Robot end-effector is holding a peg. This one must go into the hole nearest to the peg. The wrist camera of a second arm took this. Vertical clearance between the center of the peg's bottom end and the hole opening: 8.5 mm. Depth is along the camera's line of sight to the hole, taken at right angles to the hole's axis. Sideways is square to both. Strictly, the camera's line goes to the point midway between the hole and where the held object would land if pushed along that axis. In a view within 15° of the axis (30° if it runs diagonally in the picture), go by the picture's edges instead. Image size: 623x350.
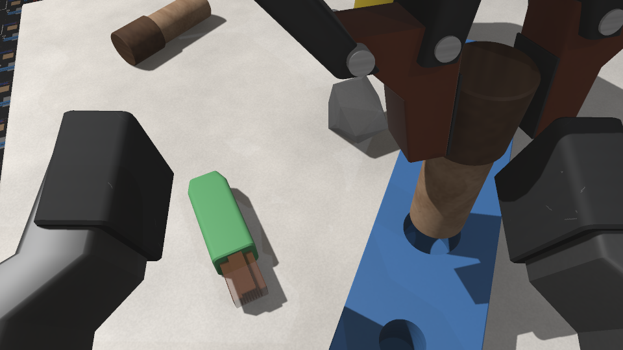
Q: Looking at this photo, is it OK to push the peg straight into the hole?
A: Yes. It's lined up and straight, so slide it straight in.
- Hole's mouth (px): (431, 229)
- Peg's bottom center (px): (436, 215)
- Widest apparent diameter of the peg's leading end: 56 px
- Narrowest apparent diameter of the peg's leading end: 43 px
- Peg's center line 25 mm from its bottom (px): (455, 163)
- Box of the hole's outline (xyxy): [403, 206, 460, 254]
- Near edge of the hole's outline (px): (423, 252)
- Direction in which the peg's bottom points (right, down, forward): [0.04, 0.62, 0.79]
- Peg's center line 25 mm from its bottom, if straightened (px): (455, 163)
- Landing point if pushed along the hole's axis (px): (431, 229)
